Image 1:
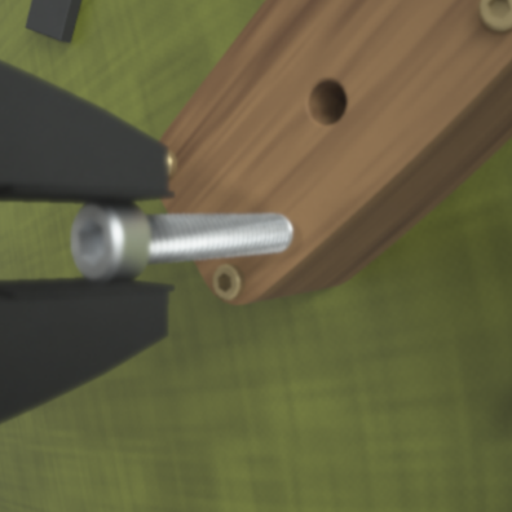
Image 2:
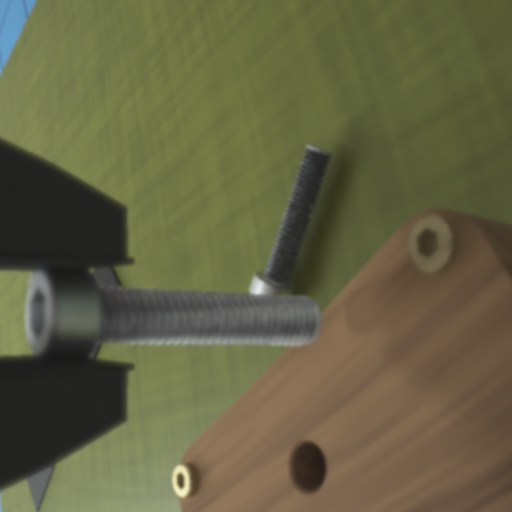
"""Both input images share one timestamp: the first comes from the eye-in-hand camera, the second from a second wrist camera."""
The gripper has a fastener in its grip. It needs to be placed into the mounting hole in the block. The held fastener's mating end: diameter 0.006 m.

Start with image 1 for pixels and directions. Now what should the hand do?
Move the fastener 21 mm toward the top of the picture and 2 mm to the near side. Then slide it straight in.
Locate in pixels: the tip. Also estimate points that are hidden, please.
(277, 233)
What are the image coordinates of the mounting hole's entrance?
(326, 102)
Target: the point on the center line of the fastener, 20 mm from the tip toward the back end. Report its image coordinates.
(185, 237)
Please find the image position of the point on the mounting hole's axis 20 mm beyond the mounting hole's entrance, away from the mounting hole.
(247, 80)
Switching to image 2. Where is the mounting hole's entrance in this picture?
(307, 467)
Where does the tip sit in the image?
(306, 320)
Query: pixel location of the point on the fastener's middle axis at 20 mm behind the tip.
(167, 316)
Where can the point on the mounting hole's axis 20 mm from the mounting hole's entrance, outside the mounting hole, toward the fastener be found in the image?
(185, 482)
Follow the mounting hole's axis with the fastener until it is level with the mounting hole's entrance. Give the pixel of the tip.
(344, 321)
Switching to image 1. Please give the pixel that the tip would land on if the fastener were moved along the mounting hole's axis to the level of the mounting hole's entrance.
(301, 231)
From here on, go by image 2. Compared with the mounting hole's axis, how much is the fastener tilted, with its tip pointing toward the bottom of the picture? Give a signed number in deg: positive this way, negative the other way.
0
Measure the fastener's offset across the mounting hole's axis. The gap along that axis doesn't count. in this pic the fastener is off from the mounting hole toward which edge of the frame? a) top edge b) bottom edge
a
